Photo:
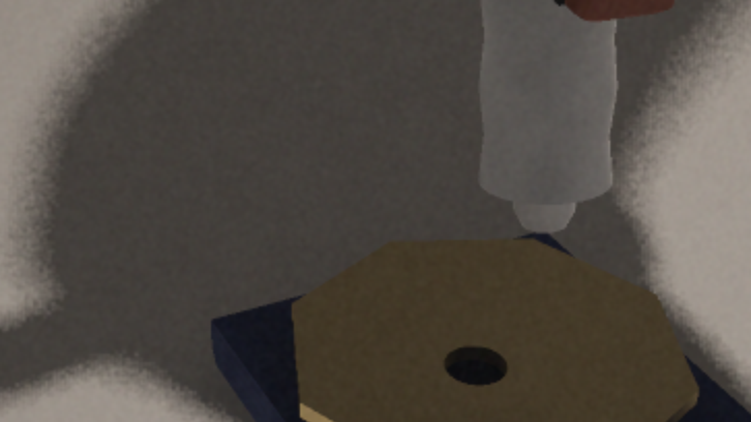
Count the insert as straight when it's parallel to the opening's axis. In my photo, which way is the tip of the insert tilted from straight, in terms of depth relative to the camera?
Toward the camera

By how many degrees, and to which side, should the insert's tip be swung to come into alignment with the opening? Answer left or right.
5 degrees, left

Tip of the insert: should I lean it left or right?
Left.

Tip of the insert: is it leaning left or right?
Right.

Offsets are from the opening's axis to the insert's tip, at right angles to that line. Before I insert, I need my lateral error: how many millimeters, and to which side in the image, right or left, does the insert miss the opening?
6.6 mm, right
